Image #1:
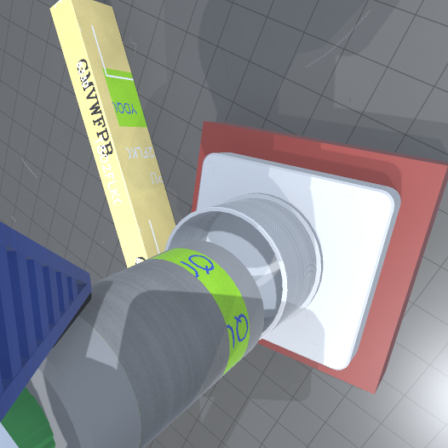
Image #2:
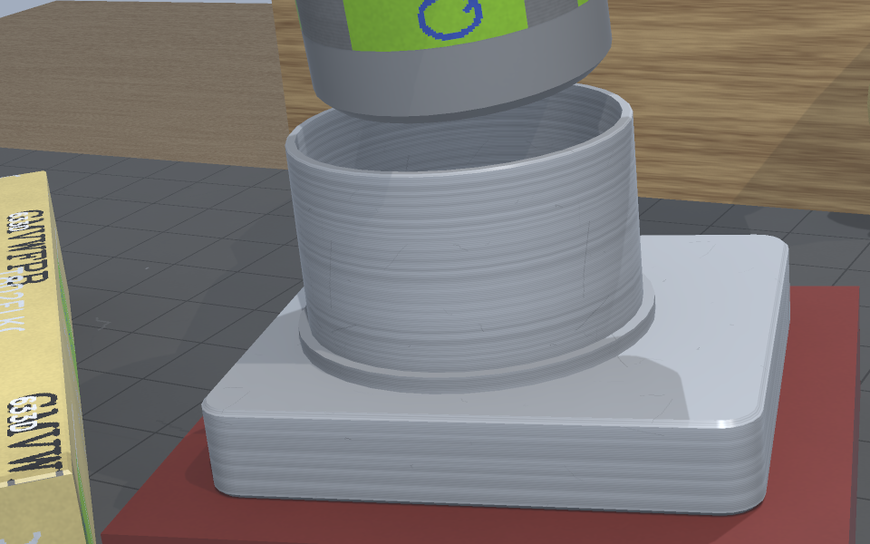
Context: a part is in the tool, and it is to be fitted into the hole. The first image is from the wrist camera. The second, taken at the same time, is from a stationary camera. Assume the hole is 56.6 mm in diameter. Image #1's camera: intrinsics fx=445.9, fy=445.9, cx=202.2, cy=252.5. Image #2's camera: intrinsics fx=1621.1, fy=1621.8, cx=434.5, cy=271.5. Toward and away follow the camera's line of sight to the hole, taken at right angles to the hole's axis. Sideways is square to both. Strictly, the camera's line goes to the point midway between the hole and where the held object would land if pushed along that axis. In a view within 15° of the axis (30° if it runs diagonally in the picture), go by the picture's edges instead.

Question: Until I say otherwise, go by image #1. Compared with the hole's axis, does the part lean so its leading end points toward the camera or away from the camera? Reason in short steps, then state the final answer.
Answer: If it were straight, the part would be seen about 37° from end-on
It's seen about 43° from end-on
Its tail end leans 43 - 37 = 6° away from the camera, so its leading end points toward the camera
Answer: Toward
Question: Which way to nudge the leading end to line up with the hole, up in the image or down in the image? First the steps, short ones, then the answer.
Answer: Leading end at (211, 299), hole at (219, 278)
Gap along the axis ≈ 10.2 mm
Pushed straight in, it lands at (224, 292)
Its miss has a component of 14.3 px down in the image
Scale that way ≈ 2.4 px/mm
Offset = 14.3 / 2.4 = 6.0 mm
Answer: Up
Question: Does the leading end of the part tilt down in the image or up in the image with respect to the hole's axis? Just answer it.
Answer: Up
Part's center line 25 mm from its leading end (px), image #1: (170, 325)
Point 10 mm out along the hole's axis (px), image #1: (206, 284)
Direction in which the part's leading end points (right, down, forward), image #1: [0.59, -0.29, 0.75]
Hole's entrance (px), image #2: (457, 122)
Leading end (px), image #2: (463, 71)
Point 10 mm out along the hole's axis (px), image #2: (452, 65)
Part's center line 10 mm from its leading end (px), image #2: (454, 13)
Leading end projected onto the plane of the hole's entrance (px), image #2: (468, 130)
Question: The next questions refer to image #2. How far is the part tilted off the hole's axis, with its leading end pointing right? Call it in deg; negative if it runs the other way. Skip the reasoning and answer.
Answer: 4
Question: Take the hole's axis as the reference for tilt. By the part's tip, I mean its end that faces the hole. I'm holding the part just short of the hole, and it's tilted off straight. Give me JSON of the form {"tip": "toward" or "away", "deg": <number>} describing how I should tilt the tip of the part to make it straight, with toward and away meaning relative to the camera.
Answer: {"tip": "toward", "deg": 5}
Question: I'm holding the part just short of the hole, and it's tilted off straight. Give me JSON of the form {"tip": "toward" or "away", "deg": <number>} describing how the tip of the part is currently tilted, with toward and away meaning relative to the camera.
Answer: {"tip": "away", "deg": 5}
